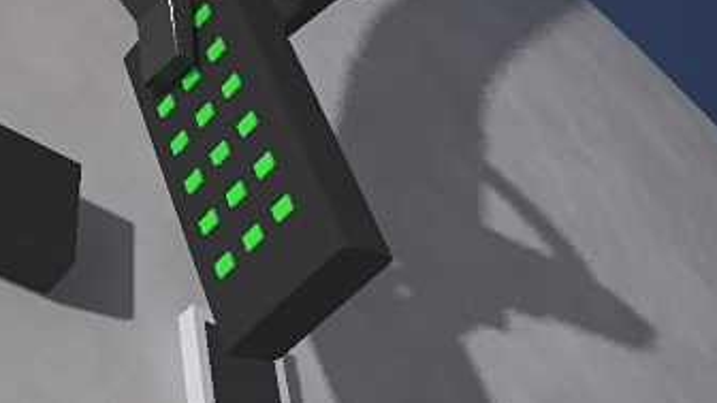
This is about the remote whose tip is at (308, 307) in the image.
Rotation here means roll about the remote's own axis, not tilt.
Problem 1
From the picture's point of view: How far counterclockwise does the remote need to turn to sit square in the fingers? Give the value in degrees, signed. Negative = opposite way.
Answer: +8
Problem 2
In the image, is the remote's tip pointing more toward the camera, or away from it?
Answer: Toward
